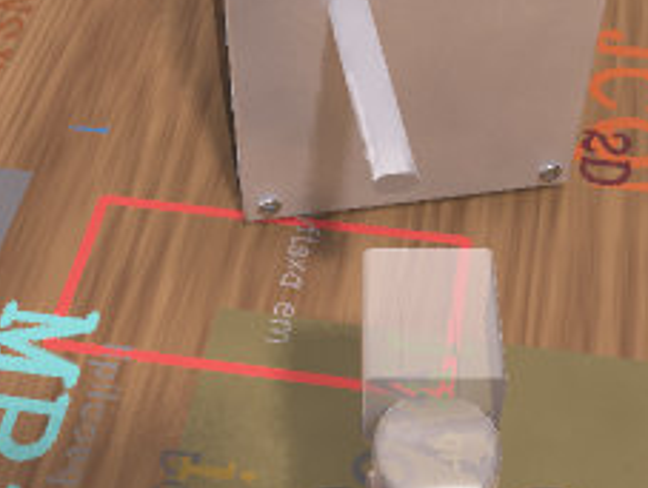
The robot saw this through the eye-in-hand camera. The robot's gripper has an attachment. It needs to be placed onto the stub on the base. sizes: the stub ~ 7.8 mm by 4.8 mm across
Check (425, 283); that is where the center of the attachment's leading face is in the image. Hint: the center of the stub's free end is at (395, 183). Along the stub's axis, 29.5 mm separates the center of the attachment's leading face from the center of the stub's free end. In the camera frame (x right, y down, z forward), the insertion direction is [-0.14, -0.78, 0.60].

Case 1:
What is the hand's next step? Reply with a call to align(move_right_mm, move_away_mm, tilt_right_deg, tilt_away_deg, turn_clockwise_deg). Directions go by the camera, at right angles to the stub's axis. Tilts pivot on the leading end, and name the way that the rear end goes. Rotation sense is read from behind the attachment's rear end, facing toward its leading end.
align(-0.3, 8.4, 9, 3, 0)
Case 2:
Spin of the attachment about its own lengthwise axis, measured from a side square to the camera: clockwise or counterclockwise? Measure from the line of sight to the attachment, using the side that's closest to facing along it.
Clockwise
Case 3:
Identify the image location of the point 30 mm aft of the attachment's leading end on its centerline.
(434, 452)
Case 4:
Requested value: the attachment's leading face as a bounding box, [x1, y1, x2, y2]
[360, 247, 494, 318]
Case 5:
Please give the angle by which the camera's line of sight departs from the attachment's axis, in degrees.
48.8 degrees
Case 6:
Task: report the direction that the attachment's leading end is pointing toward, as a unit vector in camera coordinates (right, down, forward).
[0.02, -0.79, 0.62]
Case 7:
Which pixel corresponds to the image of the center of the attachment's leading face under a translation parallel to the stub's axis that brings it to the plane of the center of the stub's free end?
(388, 148)
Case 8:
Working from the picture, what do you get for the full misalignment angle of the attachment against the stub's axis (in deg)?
9.4 degrees
